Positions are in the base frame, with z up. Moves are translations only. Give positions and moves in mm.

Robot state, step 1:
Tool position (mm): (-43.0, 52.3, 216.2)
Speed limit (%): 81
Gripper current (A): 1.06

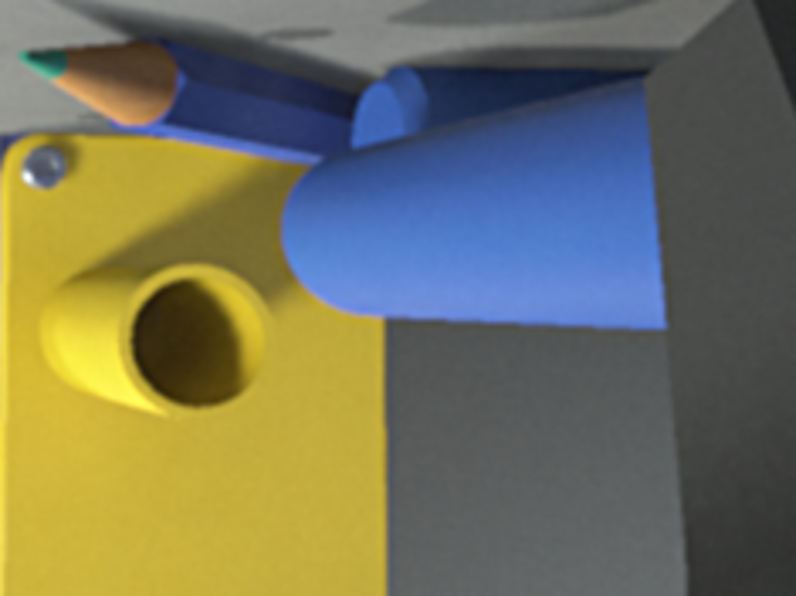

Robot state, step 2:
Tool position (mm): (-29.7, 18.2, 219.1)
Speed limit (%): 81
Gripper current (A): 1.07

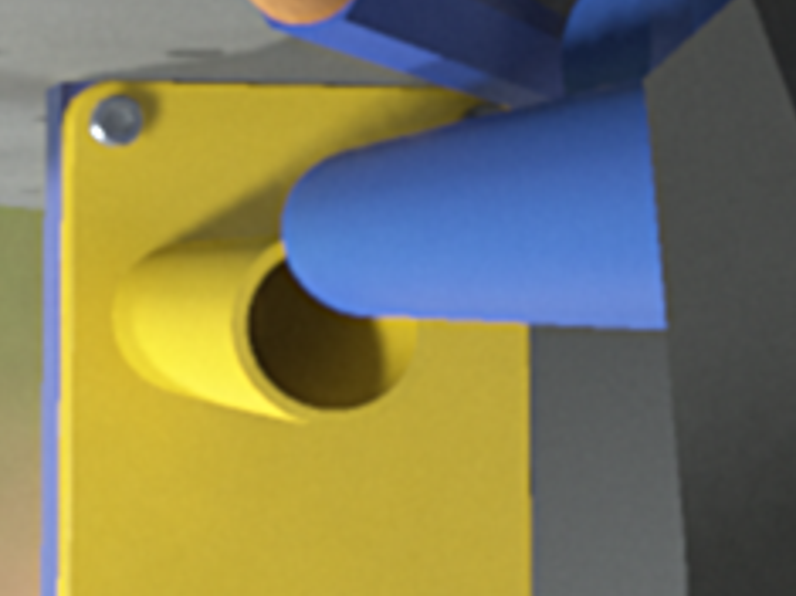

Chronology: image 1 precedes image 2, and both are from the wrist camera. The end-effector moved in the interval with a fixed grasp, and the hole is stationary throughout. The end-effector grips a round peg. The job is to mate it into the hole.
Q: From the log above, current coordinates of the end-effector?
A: (-29.7, 18.2, 219.1)

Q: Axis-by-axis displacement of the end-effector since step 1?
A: (13.3, -34.1, 2.9)
